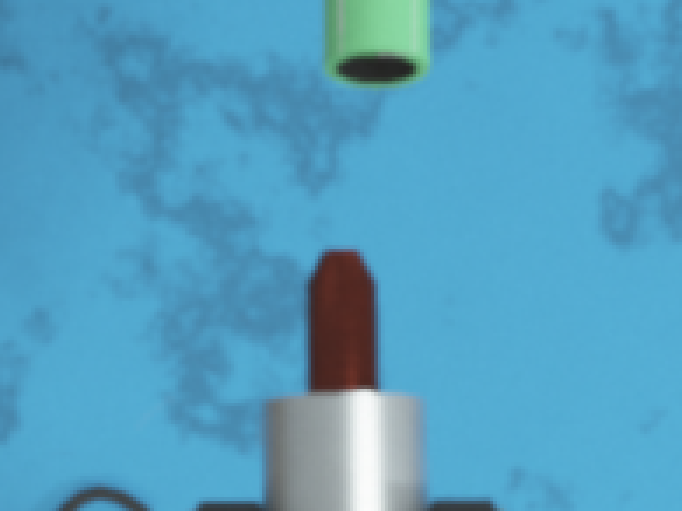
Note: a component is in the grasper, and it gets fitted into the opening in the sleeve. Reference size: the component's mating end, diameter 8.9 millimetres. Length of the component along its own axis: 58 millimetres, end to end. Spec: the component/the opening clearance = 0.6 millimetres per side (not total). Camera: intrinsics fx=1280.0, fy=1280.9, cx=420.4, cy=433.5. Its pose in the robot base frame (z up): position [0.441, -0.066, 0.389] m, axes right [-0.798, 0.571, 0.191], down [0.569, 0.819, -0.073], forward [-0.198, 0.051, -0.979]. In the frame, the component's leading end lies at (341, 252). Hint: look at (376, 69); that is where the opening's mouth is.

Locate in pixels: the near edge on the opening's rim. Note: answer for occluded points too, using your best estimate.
(377, 53)
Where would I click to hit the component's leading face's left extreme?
(321, 252)
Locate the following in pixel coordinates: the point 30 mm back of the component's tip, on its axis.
(345, 498)
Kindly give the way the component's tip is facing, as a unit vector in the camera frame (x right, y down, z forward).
[-0.02, -1.00, 0.09]
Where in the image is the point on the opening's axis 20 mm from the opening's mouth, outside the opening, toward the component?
(378, 227)
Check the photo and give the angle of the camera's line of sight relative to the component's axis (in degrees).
77°
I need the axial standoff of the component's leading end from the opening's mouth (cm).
2.33 cm
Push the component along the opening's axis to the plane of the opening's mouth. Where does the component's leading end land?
(339, 66)
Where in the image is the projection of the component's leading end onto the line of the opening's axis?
(378, 254)
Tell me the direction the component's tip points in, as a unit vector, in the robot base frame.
[-0.57, -0.82, -0.02]
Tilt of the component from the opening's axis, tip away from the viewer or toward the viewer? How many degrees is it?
0°
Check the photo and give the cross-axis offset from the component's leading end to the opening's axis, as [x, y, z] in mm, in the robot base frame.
[-3.9, 2.7, -0.3]
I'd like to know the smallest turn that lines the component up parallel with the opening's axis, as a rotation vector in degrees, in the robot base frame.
[0, 0, 0]
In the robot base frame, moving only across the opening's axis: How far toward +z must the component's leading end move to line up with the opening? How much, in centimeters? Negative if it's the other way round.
-0.03
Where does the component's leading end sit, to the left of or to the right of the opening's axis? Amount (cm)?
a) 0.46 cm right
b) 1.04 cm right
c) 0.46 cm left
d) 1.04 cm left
c
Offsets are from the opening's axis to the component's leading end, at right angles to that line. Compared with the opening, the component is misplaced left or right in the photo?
Left
